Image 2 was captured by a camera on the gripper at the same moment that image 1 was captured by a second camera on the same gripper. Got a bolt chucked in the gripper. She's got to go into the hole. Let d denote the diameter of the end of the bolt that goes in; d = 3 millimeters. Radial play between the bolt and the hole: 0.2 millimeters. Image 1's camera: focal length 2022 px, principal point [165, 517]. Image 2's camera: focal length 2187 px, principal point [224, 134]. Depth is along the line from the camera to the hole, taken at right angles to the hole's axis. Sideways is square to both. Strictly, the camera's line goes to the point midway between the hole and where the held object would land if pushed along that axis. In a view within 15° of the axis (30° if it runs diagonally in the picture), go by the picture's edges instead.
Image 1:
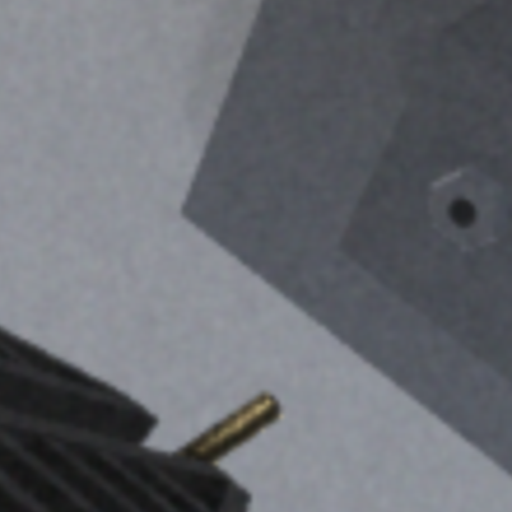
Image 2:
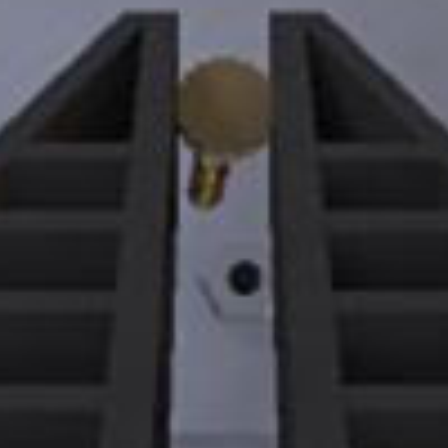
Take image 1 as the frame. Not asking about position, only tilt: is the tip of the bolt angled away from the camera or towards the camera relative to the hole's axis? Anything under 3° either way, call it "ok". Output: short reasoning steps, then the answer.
Tip at [270, 405]
10 mm back along its center line: [195, 457]
If it were straight, that would be at [203, 458]
The difference has a component of 6.6 px away from the camera
At about 7.48 px/mm, that's 6.6 / 7.48 = 0.9 mm
Its back end leans asin(0.9 / 10) = 5° that way, so its tip points towards the camera
Final answer: Towards
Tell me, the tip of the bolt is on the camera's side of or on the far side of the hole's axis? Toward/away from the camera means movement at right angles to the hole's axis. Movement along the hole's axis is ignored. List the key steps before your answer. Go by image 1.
Tip at [270, 405], hole at [462, 212]
Gap along the axis ≈ 38.1 mm
Pushed straight in, it lands at [488, 234]
Its miss has a component of 7.7 px towards the camera
Scale that way ≈ 7.77 px/mm
Offset = 7.7 / 7.77 = 1.0 mm
Final answer: Camera's side
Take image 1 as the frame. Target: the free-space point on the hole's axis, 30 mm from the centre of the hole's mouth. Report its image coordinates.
[293, 341]
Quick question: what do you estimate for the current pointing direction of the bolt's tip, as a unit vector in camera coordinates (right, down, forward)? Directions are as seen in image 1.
[0.68, -0.48, 0.55]
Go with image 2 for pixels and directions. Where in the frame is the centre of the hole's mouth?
[244, 278]
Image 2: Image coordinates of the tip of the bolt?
[204, 192]
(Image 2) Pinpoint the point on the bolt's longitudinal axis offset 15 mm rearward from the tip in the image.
[218, 136]
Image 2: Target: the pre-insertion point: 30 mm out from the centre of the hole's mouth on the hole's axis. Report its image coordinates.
[247, 216]
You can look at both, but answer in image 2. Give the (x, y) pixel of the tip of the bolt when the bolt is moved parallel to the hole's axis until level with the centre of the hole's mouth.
[208, 275]
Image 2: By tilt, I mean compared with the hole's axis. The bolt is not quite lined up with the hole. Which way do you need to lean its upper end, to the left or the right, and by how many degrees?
To the left, 4°
